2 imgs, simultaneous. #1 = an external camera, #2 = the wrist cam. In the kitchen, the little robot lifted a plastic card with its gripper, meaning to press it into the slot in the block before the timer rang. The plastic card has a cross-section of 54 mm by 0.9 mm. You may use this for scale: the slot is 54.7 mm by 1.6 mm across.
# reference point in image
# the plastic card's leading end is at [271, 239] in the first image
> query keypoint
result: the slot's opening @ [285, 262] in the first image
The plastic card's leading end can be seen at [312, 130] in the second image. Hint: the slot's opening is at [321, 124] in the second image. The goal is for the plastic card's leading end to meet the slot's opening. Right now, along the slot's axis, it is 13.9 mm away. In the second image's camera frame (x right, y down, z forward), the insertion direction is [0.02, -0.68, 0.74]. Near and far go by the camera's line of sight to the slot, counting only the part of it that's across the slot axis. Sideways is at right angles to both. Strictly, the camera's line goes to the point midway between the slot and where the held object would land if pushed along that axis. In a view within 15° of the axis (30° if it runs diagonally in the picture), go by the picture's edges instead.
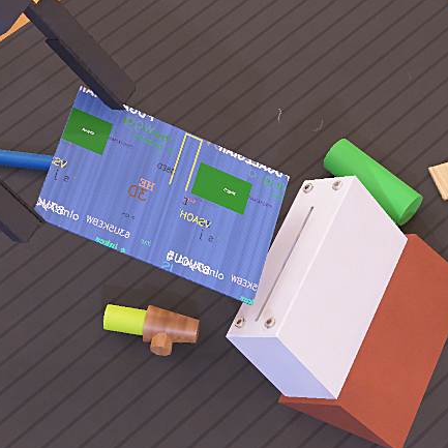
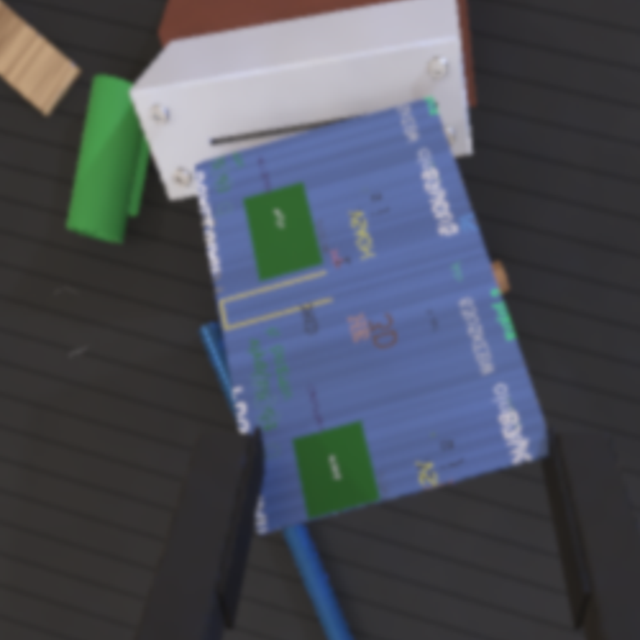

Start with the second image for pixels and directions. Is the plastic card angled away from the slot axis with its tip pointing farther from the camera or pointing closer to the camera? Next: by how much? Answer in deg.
19° closer
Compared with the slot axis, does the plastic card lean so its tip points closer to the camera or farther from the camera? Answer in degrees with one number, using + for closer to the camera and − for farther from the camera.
19
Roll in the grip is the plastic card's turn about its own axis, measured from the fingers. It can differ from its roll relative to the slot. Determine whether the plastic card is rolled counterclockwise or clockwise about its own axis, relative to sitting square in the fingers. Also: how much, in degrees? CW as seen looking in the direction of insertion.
7° counterclockwise
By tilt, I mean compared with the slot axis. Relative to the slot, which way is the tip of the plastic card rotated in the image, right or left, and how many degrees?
Left, 22 degrees
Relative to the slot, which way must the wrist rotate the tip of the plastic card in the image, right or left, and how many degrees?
Right, 22 degrees
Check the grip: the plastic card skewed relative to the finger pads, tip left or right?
Left
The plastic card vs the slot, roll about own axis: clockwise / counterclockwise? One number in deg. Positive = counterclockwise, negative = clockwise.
1
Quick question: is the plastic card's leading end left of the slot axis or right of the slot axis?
Left
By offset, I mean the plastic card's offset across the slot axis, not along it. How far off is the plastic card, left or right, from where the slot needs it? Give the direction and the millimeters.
1.6 mm left
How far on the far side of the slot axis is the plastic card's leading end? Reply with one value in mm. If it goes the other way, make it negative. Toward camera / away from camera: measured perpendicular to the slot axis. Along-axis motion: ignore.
-3.5
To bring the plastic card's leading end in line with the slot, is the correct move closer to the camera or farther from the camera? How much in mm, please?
3.5 mm farther
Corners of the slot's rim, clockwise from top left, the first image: [310, 207], [313, 207], [258, 319], [255, 319]
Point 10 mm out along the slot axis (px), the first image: [270, 246]
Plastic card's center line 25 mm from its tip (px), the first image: [210, 214]
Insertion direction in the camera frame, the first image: [0.58, 0.63, 0.51]
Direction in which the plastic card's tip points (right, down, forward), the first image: [0.90, 0.38, 0.22]
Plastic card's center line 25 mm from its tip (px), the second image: [336, 221]
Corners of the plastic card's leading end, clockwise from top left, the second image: [199, 161], [426, 96], [426, 100], [200, 164]
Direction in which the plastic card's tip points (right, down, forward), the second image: [-0.24, -0.90, 0.37]
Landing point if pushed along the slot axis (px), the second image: [319, 108]
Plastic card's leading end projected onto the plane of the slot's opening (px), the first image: [292, 262]
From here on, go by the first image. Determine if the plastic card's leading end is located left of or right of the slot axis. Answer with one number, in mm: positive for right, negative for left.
1.9
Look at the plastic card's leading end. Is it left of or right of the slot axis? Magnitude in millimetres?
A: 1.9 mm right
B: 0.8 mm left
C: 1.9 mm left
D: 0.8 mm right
A
